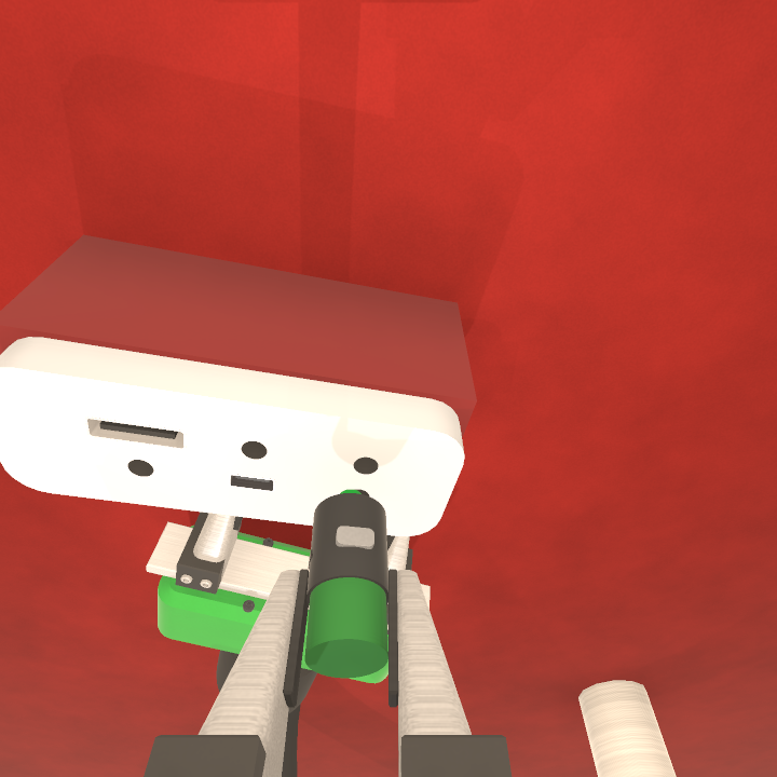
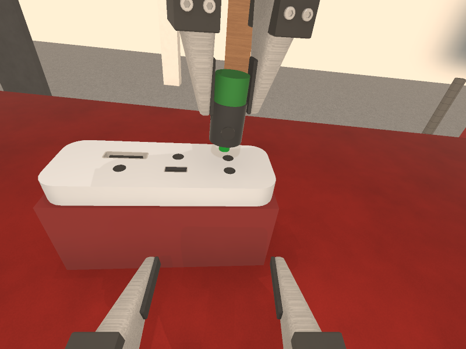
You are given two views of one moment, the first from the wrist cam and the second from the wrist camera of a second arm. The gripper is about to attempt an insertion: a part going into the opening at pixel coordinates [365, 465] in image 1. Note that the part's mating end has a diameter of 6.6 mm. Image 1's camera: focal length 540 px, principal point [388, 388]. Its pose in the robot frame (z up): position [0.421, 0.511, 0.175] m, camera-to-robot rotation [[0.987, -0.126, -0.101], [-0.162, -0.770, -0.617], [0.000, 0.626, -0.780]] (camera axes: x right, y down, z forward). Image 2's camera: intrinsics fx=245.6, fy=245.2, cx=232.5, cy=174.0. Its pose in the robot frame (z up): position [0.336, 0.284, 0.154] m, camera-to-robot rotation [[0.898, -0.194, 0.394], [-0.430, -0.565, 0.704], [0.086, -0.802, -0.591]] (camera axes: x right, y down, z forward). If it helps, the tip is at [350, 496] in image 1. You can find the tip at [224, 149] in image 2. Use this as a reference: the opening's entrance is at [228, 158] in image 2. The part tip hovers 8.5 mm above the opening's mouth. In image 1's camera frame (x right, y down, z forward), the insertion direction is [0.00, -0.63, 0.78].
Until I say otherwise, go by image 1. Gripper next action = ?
Tilt the part's rear end 2 deg left, pivoting on its tip. Shift the part 3.8 mm right and 3.4 mm to the near side. Then slide it straight in.
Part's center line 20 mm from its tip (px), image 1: [349, 560]
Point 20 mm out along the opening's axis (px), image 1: [363, 524]
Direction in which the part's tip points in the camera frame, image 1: [-0.04, -0.62, 0.78]
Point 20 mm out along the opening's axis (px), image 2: [230, 129]
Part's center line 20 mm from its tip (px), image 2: [227, 118]
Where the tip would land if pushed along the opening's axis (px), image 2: [223, 161]
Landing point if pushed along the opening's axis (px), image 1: [352, 473]
